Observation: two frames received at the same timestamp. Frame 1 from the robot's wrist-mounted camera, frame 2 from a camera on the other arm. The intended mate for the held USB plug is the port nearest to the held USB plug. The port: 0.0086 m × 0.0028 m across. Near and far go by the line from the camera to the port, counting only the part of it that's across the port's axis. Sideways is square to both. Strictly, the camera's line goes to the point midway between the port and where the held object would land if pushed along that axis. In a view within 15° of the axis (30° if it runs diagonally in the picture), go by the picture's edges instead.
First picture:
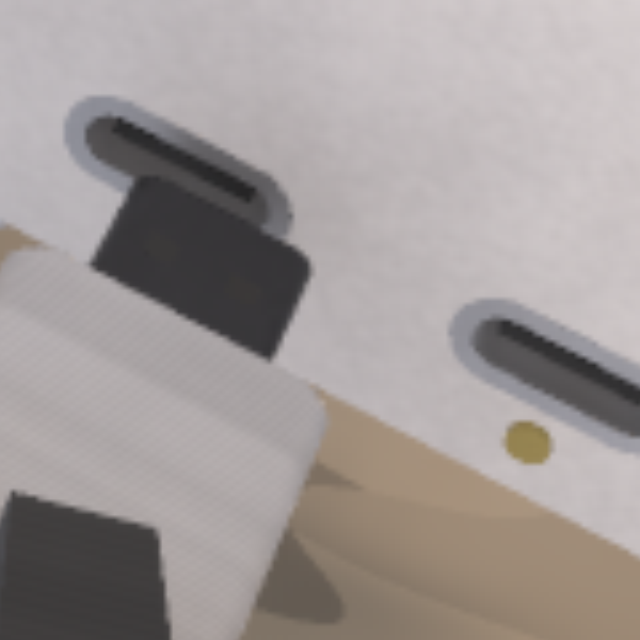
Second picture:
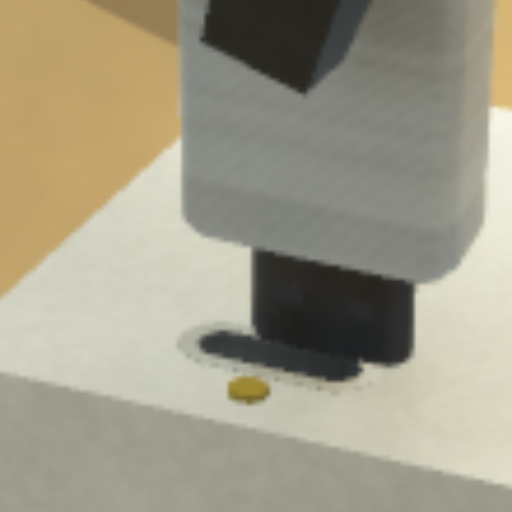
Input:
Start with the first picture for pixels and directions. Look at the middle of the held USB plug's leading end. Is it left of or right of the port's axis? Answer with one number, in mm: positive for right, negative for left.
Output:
2.7
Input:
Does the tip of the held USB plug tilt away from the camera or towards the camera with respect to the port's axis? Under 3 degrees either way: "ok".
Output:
towards
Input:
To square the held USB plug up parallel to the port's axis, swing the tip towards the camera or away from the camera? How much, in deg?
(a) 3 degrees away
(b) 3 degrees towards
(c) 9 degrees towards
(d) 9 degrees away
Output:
d
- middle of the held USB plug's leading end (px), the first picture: (223, 226)
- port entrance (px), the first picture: (177, 173)
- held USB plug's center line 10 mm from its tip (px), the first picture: (128, 417)
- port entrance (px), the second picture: (279, 357)
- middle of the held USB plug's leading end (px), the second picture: (332, 342)
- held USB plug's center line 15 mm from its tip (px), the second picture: (336, 85)
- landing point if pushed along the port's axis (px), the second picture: (330, 368)
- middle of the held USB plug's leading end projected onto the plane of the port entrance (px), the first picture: (234, 203)
